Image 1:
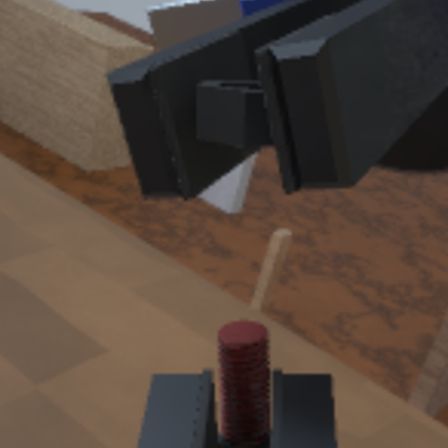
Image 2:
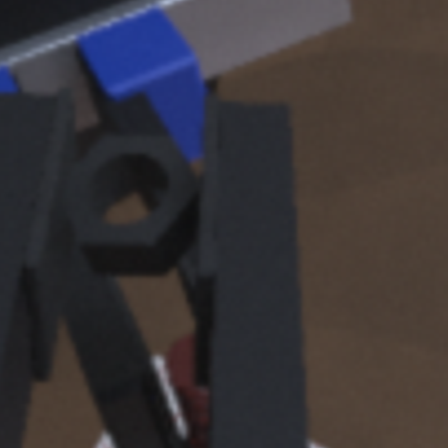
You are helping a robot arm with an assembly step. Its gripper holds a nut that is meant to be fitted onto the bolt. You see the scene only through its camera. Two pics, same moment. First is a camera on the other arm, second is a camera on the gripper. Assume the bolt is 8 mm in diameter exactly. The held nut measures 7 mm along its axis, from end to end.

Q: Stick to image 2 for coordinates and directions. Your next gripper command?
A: Tilt the nut's tail end 3° right and 6° to the far side, pivoting on its leading end. Move the nut 1.3 mm right and 0.5 mm to the far side. Then slide it straight on.
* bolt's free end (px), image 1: x=243, y=331
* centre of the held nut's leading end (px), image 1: x=247, y=139
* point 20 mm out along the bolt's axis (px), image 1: x=239, y=203
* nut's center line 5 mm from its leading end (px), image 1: x=249, y=100
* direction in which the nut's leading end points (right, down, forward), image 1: [-0.06, 0.93, 0.36]
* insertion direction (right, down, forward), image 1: [0.00, 0.89, 0.45]
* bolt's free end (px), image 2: x=195, y=359
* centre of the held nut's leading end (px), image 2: x=141, y=222
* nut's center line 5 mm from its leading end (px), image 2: x=131, y=197
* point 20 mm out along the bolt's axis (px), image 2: x=166, y=263
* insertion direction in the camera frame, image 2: [0.14, 0.74, 0.66]
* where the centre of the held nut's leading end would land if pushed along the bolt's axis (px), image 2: x=186, y=366
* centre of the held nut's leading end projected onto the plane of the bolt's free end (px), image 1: x=251, y=330
